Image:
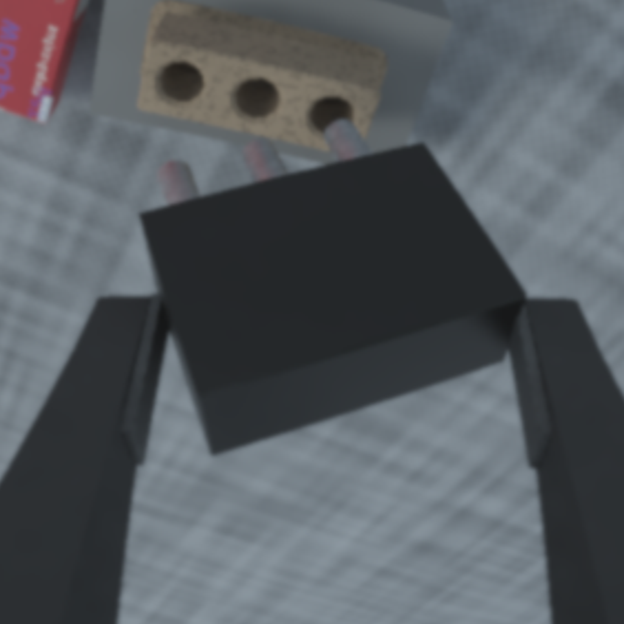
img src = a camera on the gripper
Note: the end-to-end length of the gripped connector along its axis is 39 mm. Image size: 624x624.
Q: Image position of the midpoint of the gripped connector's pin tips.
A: [258, 152]

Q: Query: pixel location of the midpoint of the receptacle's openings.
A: [257, 100]

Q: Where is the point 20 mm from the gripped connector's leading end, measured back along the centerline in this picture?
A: [308, 253]

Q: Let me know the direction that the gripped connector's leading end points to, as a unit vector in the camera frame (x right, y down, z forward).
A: [-0.35, -0.76, 0.55]

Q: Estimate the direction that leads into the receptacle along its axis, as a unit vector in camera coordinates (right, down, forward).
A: [0.01, -0.67, 0.74]

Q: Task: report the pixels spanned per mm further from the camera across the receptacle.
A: 5.8

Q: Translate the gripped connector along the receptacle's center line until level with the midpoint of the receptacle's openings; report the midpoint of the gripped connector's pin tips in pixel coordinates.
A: [265, 102]

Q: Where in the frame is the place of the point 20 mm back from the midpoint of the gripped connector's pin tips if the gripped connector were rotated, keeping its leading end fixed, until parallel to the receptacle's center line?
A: [247, 235]

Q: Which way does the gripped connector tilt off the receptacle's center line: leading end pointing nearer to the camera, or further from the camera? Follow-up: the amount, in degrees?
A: 8.2° nearer

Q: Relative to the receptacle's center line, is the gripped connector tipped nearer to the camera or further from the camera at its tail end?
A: Further

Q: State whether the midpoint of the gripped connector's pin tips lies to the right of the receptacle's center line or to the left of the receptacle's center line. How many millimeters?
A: 1.3 mm right

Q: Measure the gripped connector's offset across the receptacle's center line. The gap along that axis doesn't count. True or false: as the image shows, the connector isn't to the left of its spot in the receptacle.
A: True

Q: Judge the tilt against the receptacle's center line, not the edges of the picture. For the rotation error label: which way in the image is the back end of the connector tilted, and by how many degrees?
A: Right, 22.5°

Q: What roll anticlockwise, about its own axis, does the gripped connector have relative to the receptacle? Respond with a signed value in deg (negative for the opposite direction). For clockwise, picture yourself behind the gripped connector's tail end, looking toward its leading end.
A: +16.8

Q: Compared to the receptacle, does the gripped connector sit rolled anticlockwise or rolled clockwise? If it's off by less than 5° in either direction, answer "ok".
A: Anticlockwise
